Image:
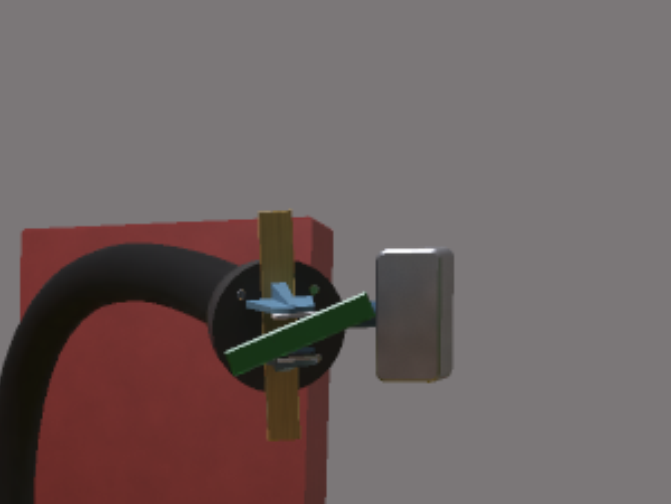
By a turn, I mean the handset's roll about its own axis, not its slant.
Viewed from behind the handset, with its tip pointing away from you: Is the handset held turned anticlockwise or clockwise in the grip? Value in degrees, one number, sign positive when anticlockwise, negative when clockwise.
-20
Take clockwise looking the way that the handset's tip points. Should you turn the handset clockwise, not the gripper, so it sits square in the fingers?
No
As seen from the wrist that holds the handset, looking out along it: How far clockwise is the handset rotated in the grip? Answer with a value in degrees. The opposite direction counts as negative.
20
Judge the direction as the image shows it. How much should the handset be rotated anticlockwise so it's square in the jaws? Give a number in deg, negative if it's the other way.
-20
